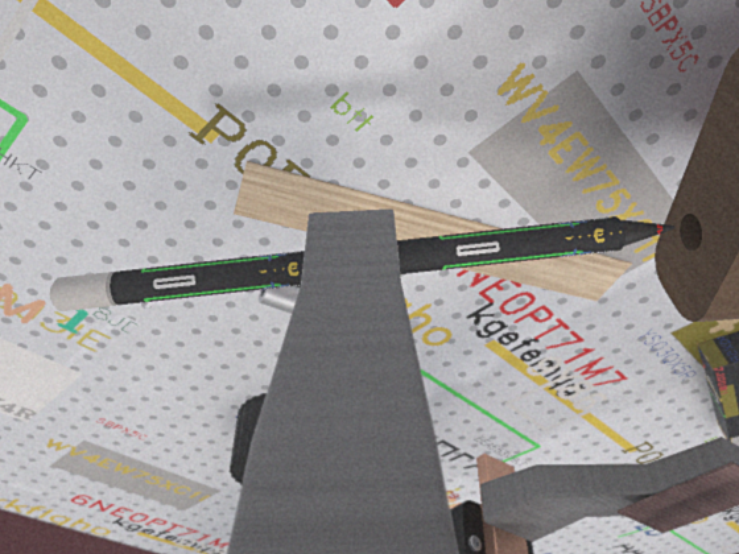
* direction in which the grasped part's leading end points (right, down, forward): [0.99, -0.11, -0.02]
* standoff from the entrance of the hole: 5 mm
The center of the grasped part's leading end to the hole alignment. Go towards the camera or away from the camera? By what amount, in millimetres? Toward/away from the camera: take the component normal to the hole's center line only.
away, 2 mm
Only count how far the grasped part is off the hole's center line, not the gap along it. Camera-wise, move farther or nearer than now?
Farther
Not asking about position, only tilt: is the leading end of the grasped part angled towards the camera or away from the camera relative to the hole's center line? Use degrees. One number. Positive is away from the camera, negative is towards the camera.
1.3
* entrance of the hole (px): (690, 232)
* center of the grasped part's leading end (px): (674, 227)
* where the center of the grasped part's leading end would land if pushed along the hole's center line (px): (694, 225)
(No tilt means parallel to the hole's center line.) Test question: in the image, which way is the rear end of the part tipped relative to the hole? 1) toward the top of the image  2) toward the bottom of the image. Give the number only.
2
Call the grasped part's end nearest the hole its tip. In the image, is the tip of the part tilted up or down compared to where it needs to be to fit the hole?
up
